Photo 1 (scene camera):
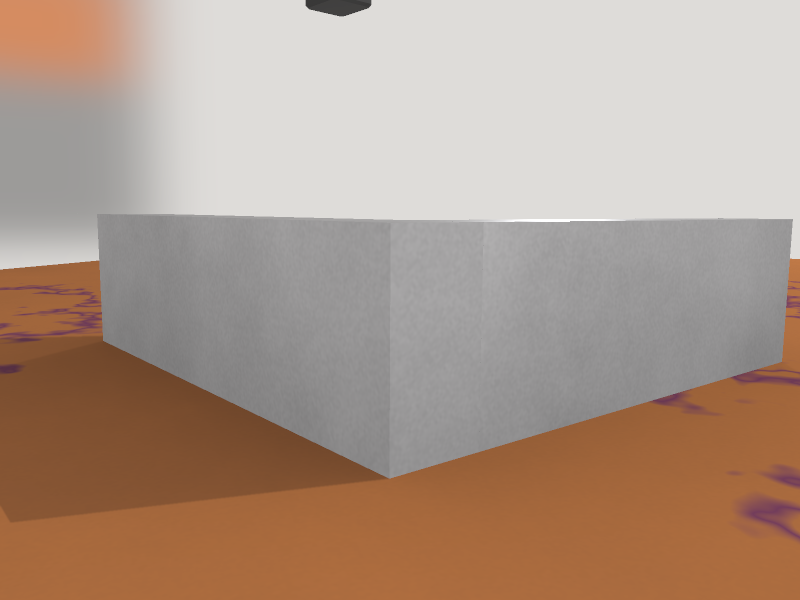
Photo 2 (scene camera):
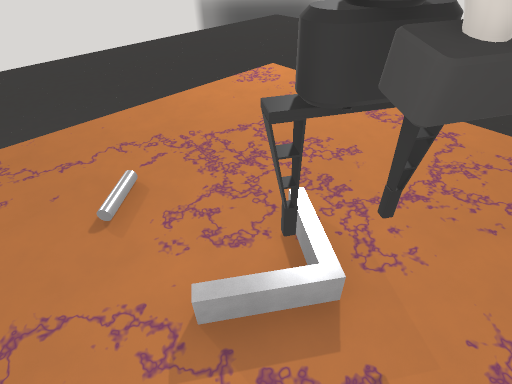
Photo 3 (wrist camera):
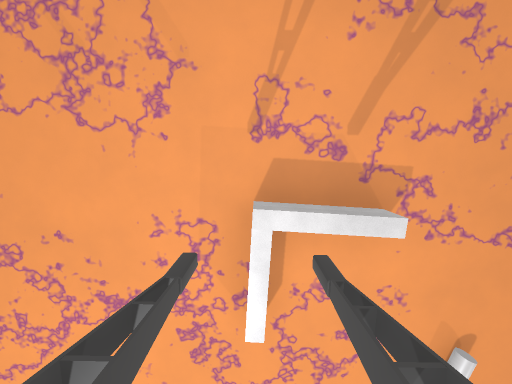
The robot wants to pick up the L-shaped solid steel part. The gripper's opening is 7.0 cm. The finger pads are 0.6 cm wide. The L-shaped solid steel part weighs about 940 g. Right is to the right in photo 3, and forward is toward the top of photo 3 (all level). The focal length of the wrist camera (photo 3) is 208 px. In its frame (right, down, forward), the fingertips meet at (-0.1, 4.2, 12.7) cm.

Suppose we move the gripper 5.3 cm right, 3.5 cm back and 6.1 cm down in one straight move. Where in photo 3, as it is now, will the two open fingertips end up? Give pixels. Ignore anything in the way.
(274, 265) and (350, 266)

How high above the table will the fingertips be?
1.0 cm

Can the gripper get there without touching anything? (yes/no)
no

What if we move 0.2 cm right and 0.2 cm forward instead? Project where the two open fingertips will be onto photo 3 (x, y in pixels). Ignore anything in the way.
(201, 256) and (316, 259)

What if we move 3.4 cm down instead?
(210, 239) and (300, 240)

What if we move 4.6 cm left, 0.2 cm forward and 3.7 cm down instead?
(152, 235) and (240, 237)

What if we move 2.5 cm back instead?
(199, 297) and (310, 299)
